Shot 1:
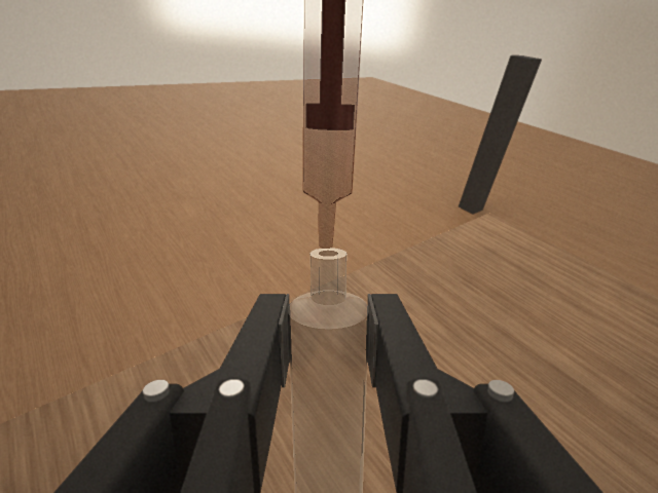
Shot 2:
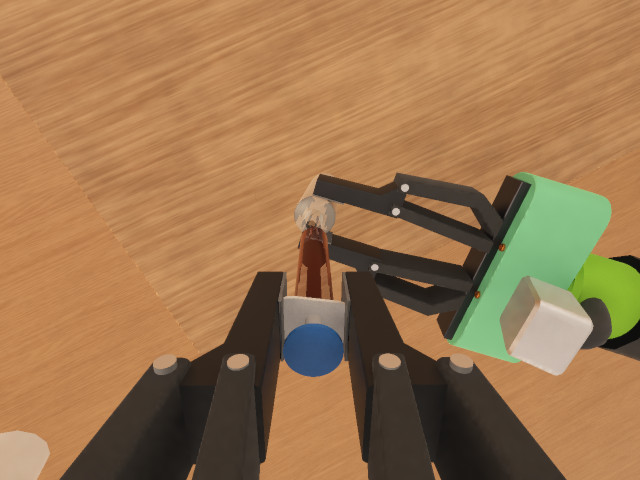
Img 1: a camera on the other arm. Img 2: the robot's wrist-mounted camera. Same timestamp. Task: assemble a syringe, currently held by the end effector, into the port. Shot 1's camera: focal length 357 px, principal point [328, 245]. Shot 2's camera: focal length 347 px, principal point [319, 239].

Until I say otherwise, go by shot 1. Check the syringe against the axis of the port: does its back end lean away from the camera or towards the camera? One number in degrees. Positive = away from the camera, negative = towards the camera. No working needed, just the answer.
-5.7

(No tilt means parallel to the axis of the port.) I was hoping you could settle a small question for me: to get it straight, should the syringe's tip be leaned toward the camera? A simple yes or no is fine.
Yes

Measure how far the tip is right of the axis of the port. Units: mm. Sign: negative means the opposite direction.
-0.8

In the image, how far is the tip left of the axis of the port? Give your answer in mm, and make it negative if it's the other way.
0.8

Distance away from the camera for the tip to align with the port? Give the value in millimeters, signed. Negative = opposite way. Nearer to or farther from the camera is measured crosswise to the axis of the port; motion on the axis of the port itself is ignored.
2.2

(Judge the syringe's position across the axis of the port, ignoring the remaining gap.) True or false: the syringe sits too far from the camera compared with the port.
False
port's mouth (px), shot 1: [328, 253]
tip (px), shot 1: [325, 246]
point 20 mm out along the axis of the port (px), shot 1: [328, 188]
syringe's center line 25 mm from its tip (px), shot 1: [328, 162]
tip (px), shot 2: [314, 229]
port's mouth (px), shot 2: [311, 225]
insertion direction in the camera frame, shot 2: [0.09, -0.34, 0.93]
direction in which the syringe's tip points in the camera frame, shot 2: [-0.01, -0.34, 0.94]
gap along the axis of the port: 3.1 mm
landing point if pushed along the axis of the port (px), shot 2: [314, 227]
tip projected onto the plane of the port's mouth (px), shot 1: [325, 255]
